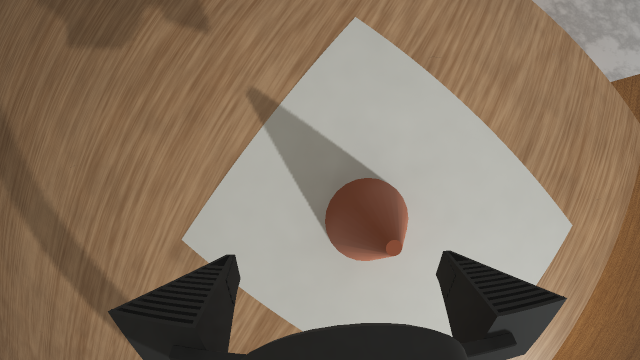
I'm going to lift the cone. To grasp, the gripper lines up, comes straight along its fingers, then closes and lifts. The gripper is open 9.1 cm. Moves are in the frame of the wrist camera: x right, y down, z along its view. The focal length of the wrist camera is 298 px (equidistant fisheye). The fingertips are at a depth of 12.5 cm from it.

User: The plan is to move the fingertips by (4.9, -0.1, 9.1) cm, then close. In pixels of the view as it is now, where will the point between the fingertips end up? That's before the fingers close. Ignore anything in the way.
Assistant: (397, 230)

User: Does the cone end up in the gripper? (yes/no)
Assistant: yes

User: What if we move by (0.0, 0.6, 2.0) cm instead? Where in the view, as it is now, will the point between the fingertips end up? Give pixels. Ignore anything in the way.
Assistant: (338, 268)

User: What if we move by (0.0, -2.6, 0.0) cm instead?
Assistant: (341, 209)
